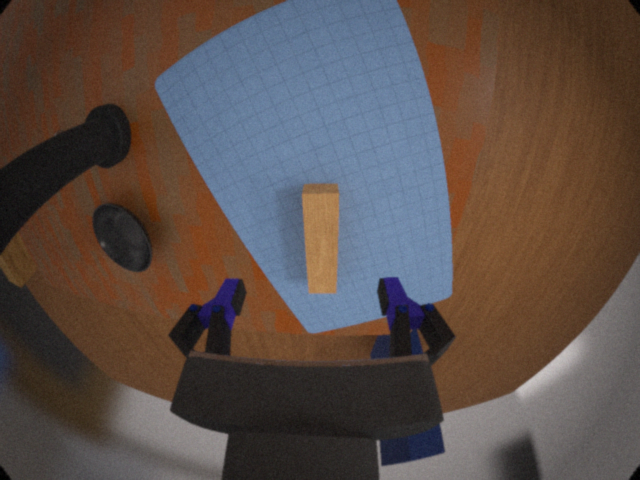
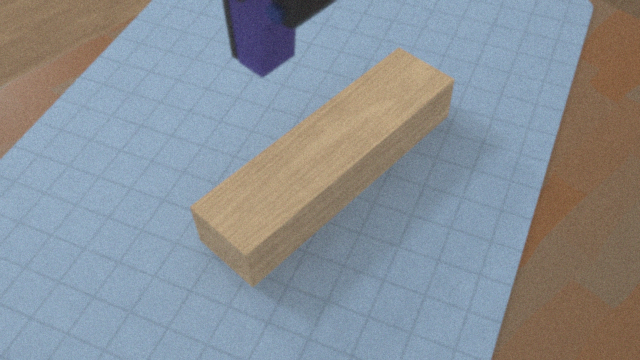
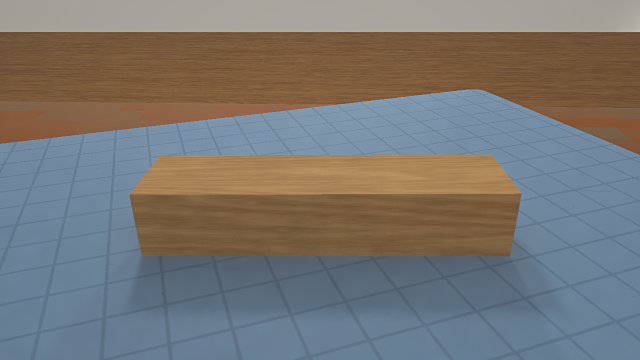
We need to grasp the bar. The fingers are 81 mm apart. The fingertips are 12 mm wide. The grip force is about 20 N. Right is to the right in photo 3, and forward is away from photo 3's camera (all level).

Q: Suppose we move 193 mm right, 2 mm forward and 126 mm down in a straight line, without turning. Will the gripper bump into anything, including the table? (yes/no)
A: no
